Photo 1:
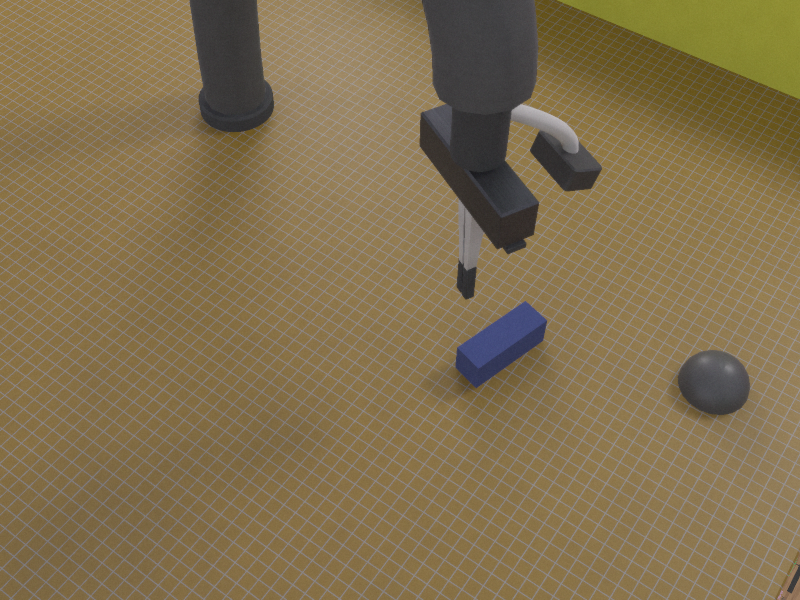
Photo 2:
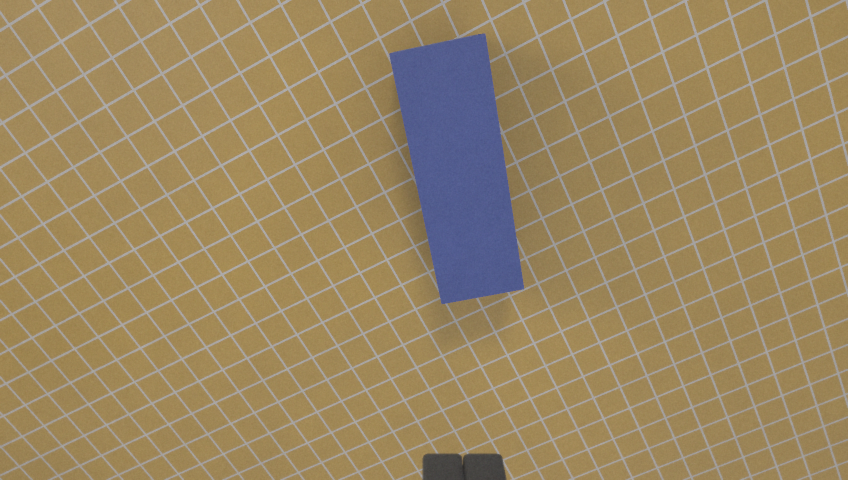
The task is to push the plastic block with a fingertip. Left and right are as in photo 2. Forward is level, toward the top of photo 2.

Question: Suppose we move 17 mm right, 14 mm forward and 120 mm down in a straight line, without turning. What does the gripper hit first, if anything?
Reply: The plastic block
